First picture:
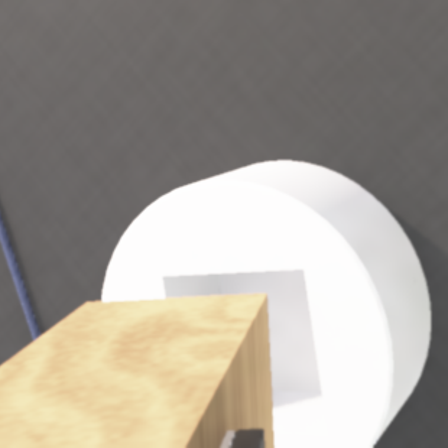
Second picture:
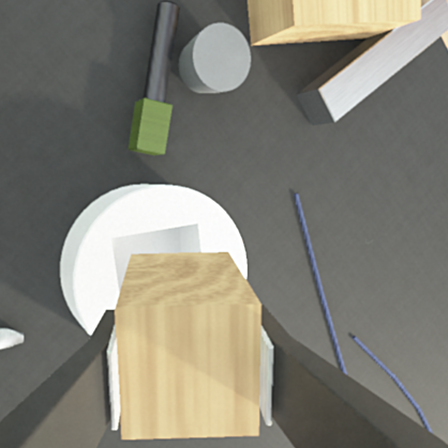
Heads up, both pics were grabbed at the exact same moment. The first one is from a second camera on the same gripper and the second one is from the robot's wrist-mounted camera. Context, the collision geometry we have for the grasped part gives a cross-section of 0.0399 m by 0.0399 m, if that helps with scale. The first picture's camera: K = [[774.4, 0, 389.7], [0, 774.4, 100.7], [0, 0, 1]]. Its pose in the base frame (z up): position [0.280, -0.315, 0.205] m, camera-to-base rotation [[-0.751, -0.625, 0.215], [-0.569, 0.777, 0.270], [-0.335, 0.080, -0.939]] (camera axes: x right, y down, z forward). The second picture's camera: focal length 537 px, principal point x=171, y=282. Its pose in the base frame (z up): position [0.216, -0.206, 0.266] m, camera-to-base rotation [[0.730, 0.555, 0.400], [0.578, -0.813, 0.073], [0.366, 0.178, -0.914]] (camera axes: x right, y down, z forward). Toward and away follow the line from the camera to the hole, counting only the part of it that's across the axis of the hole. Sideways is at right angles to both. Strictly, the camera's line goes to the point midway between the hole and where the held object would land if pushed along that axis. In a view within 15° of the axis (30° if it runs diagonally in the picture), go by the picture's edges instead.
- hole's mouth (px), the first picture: x=242, y=353
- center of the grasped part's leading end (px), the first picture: x=182, y=386
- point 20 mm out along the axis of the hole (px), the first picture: x=198, y=385
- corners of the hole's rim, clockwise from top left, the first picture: x=161, y=275, x=304, y=268, x=328, y=436, x=185, y=431
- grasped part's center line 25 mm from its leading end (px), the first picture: x=149, y=437
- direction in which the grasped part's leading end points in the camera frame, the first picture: [-0.02, -0.02, 1.00]
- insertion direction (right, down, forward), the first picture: [0.34, -0.08, 0.94]
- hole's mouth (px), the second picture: x=161, y=275
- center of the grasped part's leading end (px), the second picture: x=180, y=299
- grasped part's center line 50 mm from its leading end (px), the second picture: x=185, y=342
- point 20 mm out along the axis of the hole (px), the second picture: x=177, y=283
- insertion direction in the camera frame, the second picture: [-0.37, -0.18, 0.91]
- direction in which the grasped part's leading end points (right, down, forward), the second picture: [-0.01, -0.25, 0.97]
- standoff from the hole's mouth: 30.6 mm
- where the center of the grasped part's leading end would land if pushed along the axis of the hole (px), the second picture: x=156, y=286
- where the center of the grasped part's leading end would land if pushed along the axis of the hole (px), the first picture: x=251, y=336
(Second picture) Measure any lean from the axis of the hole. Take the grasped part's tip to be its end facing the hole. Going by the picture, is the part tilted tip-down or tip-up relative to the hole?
tip-up
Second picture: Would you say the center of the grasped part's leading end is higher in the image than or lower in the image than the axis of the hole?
lower
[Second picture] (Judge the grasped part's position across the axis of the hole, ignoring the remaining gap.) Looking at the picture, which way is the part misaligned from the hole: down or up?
Down
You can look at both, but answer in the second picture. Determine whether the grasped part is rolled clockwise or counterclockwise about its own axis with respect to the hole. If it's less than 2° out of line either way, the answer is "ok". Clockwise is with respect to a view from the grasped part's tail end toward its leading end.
clockwise
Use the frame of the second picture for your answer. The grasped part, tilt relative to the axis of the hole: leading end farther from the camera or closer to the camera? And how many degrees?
farther, 17°
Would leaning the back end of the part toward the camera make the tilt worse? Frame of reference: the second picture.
Yes
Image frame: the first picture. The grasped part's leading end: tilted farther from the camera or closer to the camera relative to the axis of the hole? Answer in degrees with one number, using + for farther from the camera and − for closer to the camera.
19
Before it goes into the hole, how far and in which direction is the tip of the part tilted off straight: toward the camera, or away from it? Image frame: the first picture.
19° away from the camera
